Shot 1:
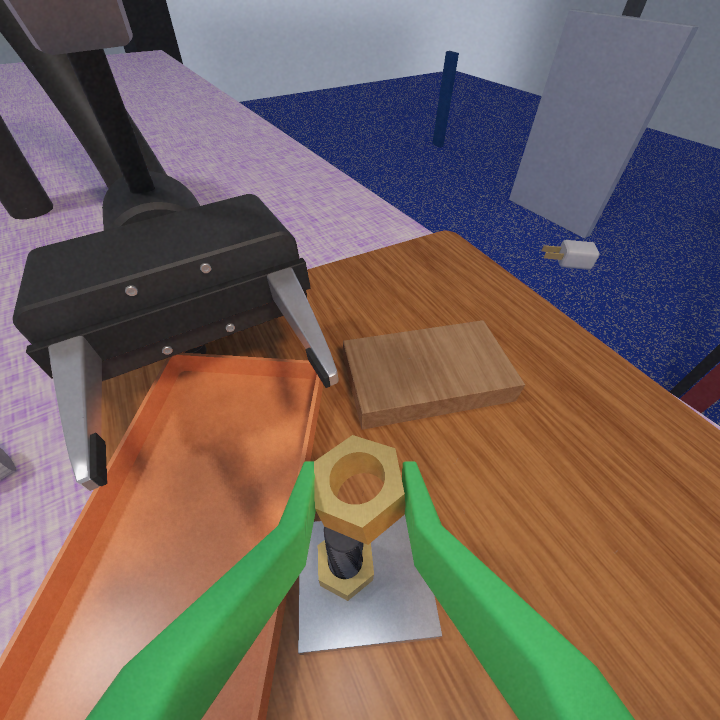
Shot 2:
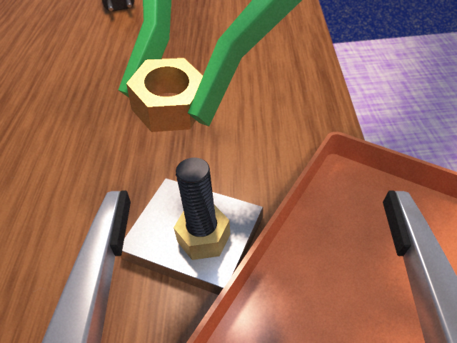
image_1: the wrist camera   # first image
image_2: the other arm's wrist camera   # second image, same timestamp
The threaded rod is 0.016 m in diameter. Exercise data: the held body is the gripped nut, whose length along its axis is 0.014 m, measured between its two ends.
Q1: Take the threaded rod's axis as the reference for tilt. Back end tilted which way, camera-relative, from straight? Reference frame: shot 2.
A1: Toward the camera.

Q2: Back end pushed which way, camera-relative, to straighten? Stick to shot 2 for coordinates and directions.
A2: Away from the camera.

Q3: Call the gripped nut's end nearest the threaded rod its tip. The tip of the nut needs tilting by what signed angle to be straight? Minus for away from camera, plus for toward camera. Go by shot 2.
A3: +7.6°

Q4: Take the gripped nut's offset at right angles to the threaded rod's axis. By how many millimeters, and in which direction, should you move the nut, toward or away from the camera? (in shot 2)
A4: 4.2 mm toward the camera

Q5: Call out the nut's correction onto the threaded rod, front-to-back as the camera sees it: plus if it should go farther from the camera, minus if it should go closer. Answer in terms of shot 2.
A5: -4.2 mm

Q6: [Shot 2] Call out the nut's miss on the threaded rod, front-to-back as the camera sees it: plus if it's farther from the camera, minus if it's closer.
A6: +4.2 mm

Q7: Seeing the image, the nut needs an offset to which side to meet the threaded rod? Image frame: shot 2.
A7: The right

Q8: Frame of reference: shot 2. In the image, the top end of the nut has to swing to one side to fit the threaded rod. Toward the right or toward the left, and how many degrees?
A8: Toward the left, 4.5°
